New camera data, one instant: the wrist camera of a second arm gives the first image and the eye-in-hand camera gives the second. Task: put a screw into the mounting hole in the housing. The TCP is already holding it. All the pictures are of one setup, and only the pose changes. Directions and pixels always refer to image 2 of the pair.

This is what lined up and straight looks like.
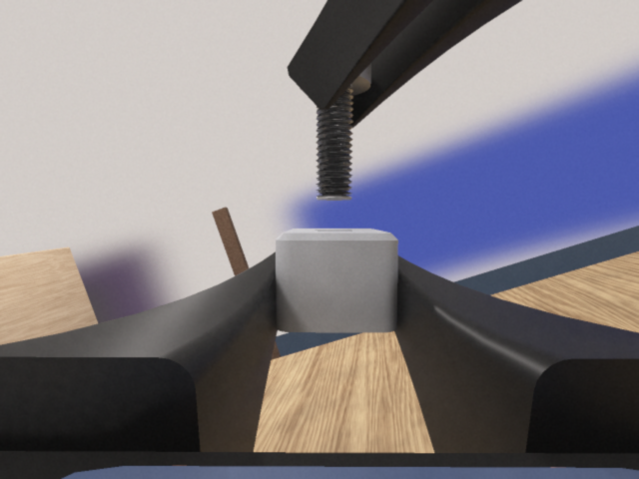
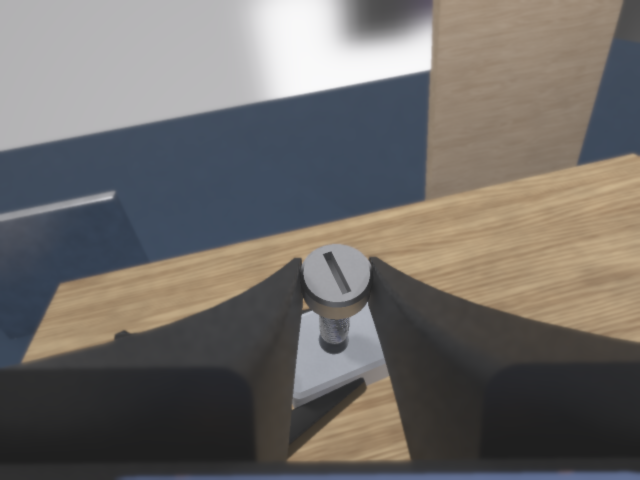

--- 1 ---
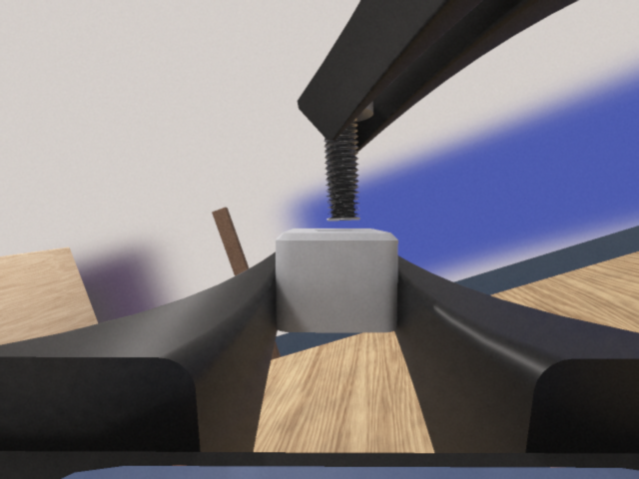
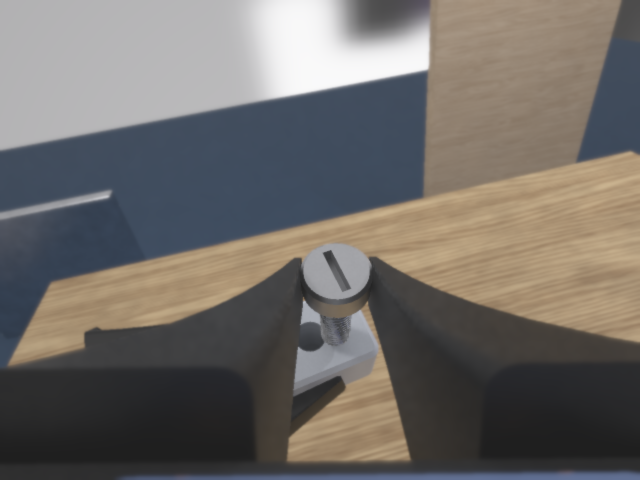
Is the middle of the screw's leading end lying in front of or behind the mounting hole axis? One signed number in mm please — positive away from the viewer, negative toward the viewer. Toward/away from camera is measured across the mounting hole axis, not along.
0.0

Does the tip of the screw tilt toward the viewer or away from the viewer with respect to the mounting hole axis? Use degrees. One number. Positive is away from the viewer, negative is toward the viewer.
-2

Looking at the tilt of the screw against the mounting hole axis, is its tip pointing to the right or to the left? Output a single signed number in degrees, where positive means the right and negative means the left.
1
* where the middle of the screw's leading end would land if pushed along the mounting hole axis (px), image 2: [335, 335]

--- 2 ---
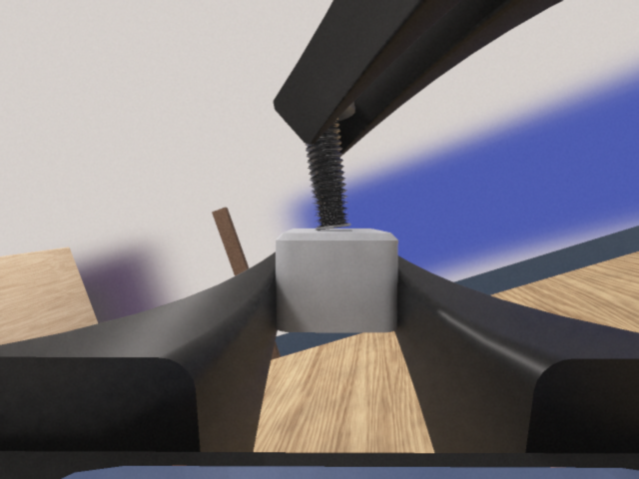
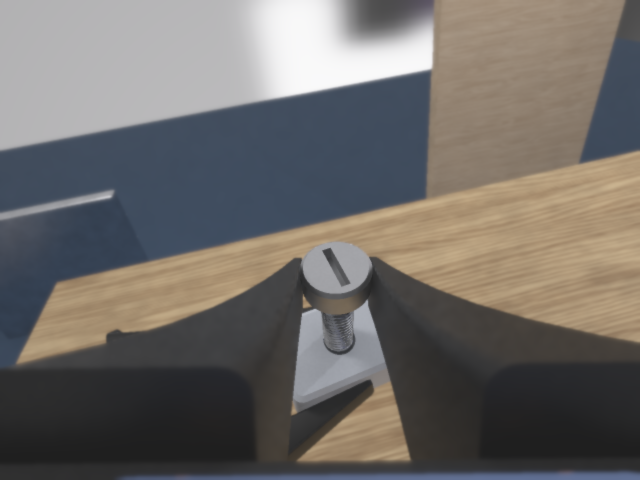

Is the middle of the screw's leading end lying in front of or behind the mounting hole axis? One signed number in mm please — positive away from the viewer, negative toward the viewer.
0.0

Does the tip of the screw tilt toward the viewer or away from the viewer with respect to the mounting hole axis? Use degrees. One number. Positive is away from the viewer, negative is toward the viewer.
-7

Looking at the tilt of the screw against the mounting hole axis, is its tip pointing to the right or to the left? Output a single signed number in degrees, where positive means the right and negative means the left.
3
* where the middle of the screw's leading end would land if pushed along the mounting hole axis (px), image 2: [338, 338]

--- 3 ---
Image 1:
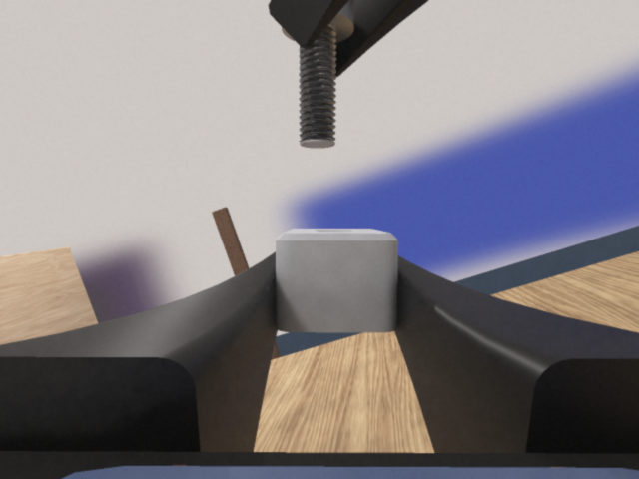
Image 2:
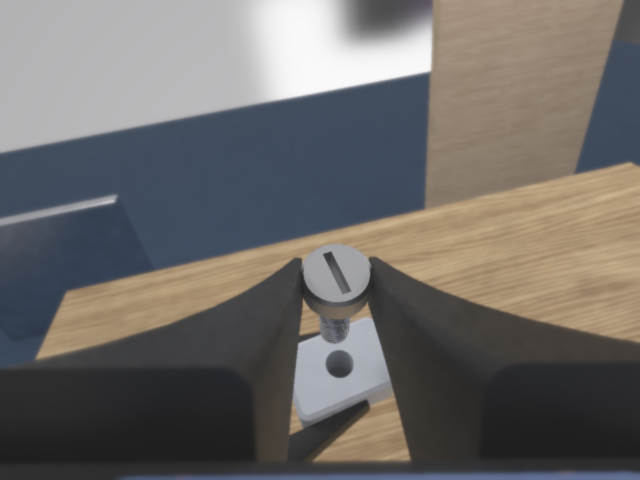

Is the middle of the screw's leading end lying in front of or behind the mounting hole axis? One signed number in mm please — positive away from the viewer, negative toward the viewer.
4.4

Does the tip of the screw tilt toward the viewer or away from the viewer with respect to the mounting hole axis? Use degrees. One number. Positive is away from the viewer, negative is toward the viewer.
0

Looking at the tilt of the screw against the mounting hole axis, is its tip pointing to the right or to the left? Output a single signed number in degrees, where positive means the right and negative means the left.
0
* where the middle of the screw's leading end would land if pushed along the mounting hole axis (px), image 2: [333, 353]

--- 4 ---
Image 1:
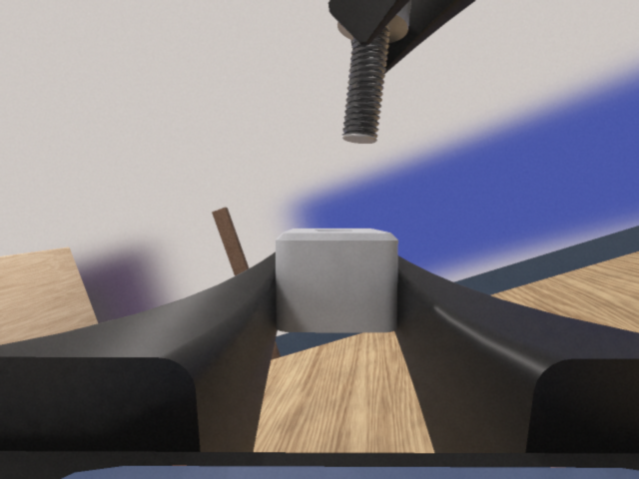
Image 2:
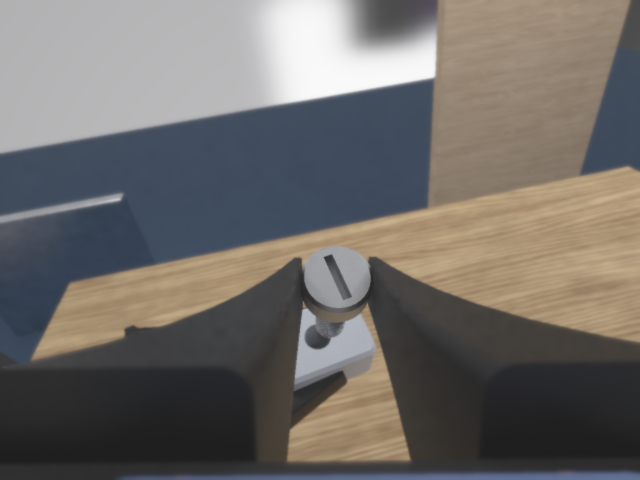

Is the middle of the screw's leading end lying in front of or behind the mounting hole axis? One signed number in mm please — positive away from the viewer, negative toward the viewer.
-6.9

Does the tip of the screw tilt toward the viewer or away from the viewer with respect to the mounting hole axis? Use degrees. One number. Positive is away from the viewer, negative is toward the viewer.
6

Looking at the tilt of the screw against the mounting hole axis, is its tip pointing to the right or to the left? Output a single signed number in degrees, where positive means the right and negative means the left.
-2
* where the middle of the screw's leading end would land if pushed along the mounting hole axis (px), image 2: [329, 350]

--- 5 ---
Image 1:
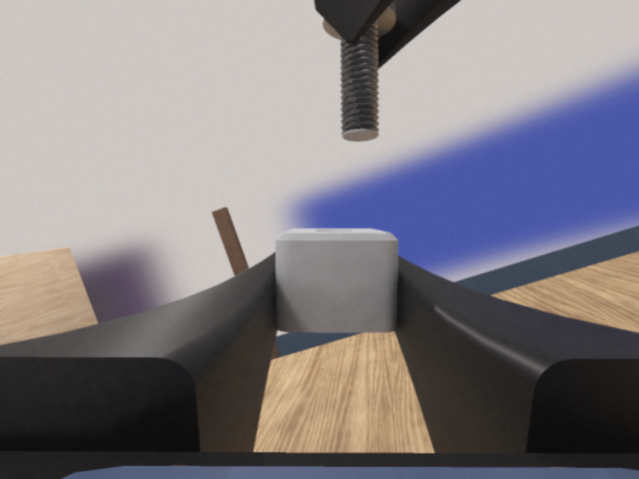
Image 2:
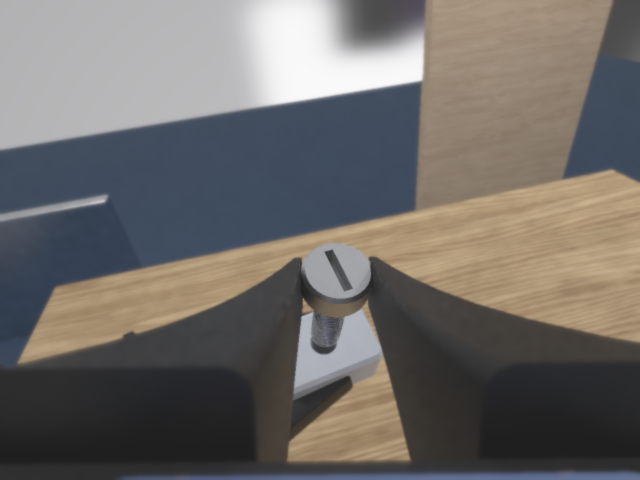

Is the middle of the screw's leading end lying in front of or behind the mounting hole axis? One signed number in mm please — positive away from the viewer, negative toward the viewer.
-8.6

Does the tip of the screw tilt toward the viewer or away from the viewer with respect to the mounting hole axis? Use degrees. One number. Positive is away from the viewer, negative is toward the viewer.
-2

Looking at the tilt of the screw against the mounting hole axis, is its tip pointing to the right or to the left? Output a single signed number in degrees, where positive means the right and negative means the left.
-3
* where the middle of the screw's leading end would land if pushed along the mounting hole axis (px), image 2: [323, 359]
